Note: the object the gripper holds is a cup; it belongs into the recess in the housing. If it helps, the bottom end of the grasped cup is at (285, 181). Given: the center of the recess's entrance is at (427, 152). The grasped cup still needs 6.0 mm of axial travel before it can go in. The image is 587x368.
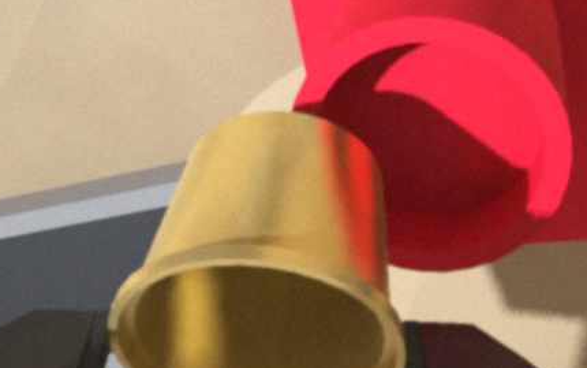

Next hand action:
Swing the cup's back end 9° left and 17° towards the camera, pivoting on its leading end. Shift the cup 18 mm right and 8 mm towards the camera. Then slide it straight in.
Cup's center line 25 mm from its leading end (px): (259, 338)
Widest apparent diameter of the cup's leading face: 194 px
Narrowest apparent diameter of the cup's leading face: 129 px
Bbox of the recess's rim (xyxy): [312, 42, 545, 252]
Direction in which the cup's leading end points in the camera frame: [0.04, -0.66, 0.75]
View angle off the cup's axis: 49°
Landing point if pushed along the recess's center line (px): (294, 161)
